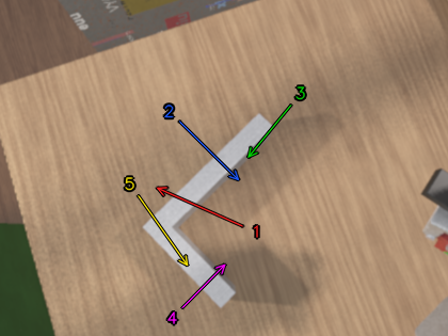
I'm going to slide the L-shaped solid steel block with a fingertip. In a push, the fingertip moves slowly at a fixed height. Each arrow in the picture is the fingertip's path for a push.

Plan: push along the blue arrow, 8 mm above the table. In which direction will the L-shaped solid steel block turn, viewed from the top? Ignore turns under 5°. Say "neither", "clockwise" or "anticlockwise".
clockwise
